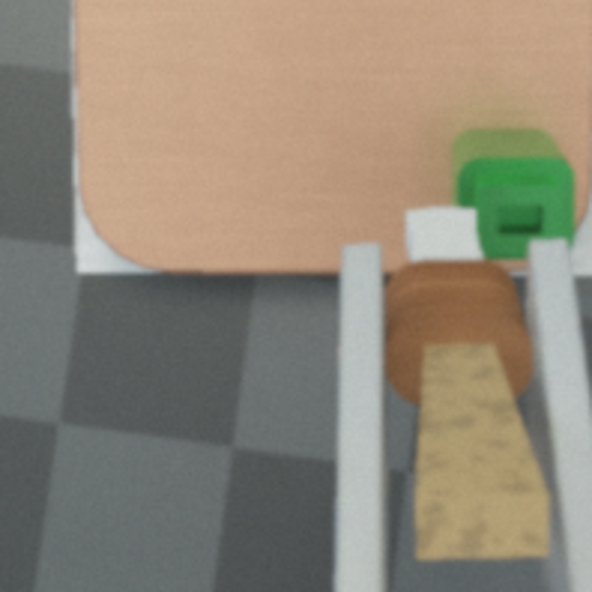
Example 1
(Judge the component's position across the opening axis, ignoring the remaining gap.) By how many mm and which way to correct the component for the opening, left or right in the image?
8.5 mm right
